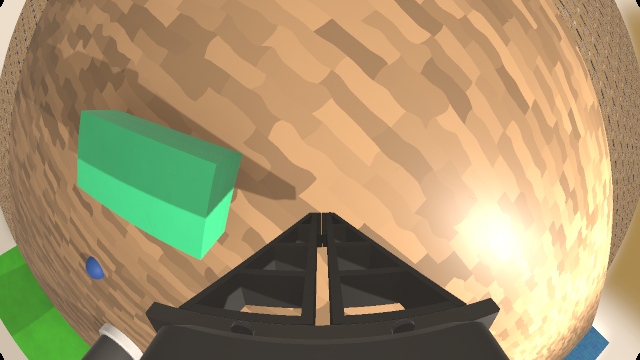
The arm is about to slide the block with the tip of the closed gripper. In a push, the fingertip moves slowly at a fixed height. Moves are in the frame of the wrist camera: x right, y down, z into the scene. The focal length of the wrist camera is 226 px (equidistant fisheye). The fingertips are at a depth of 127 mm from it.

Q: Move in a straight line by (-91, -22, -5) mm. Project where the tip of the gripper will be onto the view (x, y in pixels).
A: (176, 179)

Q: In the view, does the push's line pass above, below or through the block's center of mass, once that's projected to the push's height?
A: Through it

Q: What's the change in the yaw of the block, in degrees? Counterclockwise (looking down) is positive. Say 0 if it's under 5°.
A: 0

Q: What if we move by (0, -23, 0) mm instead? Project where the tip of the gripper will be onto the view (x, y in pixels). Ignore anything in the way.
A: (321, 178)

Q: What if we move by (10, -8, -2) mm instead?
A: (339, 204)
